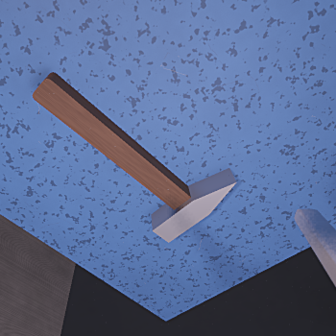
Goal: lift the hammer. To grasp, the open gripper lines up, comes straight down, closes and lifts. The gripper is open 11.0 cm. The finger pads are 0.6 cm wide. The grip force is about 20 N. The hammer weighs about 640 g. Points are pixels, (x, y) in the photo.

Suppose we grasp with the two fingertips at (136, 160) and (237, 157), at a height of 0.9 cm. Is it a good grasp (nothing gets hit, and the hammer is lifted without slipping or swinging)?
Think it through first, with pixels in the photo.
Way in: a finger hits the hammer at (136, 164).
Answer: No
